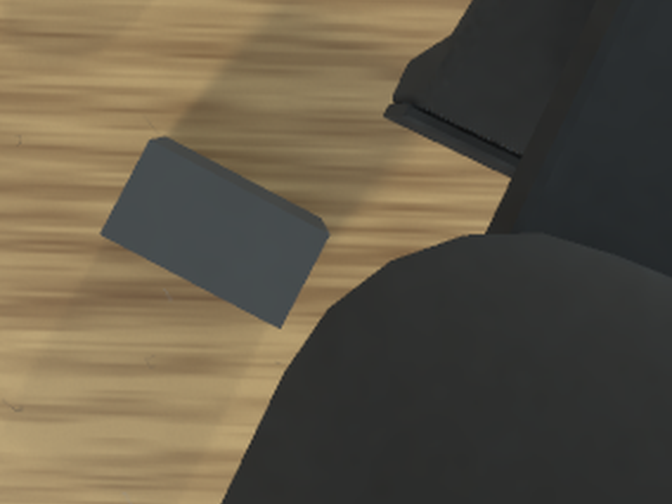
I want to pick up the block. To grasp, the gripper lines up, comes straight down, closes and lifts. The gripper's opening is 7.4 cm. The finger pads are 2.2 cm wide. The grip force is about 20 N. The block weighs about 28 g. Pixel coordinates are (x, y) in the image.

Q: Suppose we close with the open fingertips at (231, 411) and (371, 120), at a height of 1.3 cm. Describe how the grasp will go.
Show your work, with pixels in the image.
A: Way in: clear.
The fingers overlap it by 2.0 cm from their tips.
Width at the pads: 2.2 cm
Once gripped, the pads press on it head-on.
Weight: about 28 g
Center of mass: (218, 225), 1.8 cm horizontally from the middle of where it's gripped
The pads can hold that.
Answer: It's held firmly, and lifts cleanly.
